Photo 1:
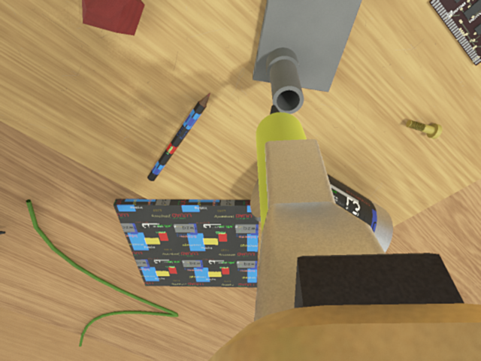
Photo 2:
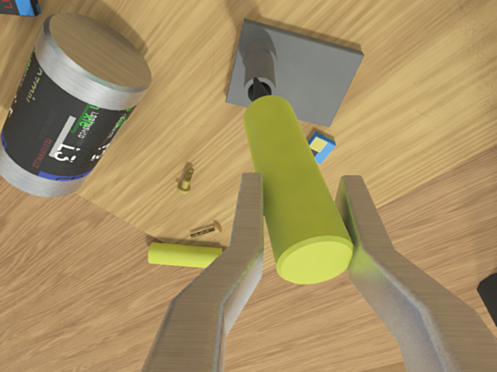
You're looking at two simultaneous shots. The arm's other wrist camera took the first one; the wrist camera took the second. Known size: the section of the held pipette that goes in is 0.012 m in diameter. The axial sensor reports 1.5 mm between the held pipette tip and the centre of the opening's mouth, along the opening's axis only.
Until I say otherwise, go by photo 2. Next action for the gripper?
Tilt the held pipette's back end 9.2° left, pivoting on its tip. Shift the held pipette 0.22 cm right and 0.81 cm away from the camera. Then push it straight in.
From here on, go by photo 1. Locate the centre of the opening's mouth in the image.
[288, 100]
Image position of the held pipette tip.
[273, 106]
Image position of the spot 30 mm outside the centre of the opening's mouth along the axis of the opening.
[293, 131]
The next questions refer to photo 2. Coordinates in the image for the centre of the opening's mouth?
[259, 93]
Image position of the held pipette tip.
[255, 79]
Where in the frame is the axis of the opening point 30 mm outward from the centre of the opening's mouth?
[259, 123]
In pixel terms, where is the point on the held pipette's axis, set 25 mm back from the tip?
[263, 104]
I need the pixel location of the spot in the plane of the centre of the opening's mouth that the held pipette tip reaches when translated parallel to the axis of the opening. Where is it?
[255, 78]
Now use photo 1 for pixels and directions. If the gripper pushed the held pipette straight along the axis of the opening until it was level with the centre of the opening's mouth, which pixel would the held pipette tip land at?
[273, 105]
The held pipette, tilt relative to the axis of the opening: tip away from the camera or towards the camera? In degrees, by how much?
8.9° away
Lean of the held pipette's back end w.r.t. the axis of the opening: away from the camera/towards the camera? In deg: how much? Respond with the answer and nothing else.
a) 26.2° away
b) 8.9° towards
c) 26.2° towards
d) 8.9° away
b
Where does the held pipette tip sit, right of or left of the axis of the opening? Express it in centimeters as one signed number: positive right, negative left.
-0.82
